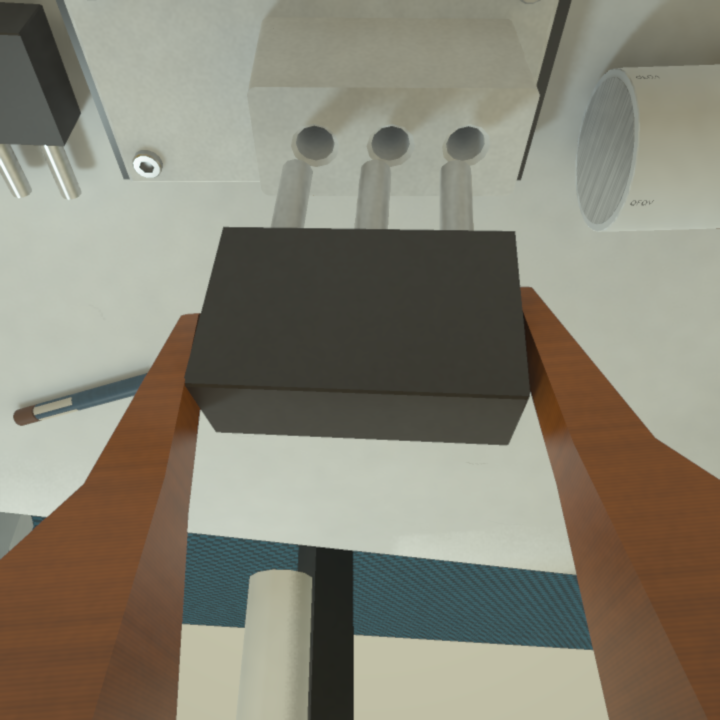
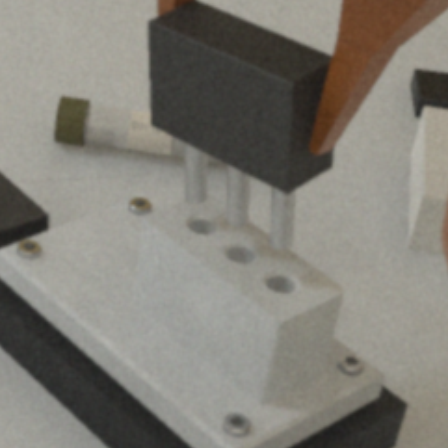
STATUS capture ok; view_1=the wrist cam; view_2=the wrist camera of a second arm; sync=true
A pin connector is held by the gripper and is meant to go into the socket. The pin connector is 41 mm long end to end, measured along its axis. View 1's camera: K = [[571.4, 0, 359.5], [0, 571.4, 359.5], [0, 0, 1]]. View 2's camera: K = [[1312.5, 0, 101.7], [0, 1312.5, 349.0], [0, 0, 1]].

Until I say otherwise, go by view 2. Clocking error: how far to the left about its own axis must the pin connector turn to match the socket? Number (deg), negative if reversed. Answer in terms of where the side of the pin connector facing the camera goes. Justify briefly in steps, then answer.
Across its leading end, its midline runs from (189, 193) to (289, 247)
Matched to the socket, that would run from (192, 192) to (286, 249)
So it's rolled about 4° to the right
Answer: 4
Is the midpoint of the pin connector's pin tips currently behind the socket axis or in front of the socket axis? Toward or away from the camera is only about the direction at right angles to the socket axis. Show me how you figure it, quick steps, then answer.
View 2: leading end at (237, 219), socket at (241, 252)
View 1: leading end at (375, 172), socket at (390, 146)
Let g be the gap along the axis, d the offset away from view 2's camera, and s the offset to the right in view 2
s ≈ -1.9 mm
In view 2 it looks 6.5 mm out along the axis: 0.82 g + 0.57 d = 6.5
In view 1 it looks 3.4 mm out along the axis: 0.55 g - 0.69 d - 0.47 s = 3.4
Solving: g = 6.7 mm, d = 1.7 mm
Answer: Behind
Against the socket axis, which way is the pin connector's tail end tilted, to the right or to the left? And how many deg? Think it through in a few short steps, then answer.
Leading end at (237, 219)
30 mm back along its center line: (240, 90)
If it were straight, that would be at (260, 91)
The difference has a component of 20.0 px to the left
At about 5.23 px/mm, that's 20.0 / 5.23 = 3.8 mm
Its tail end leans asin(3.8 / 30) = 7° that way, so its leading end points to the right
Answer: 7° left
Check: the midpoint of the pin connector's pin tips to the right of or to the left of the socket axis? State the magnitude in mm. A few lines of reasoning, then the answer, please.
Leading end at (237, 219), socket at (241, 252)
Gap along the axis ≈ 6.7 mm
Pushed straight in, it lands at (233, 246)
Its miss has a component of 9.3 px to the left
Scale that way ≈ 4.79 px/mm
Offset = 9.3 / 4.79 = 1.9 mm
Answer: 1.9 mm left
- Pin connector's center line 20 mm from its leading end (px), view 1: (367, 275)
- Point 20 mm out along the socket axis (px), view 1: (397, 231)
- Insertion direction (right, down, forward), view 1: [-0.01, -0.81, 0.59]
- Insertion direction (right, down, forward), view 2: [-0.08, 0.76, 0.64]
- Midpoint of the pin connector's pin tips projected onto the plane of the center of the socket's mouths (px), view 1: (374, 146)
